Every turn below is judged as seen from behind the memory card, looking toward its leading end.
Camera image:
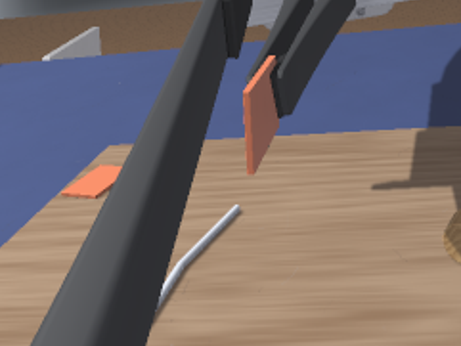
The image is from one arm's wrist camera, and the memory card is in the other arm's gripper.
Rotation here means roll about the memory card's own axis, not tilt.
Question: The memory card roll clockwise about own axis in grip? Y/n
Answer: no
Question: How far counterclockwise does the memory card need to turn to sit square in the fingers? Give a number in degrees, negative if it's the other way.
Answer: -7.4
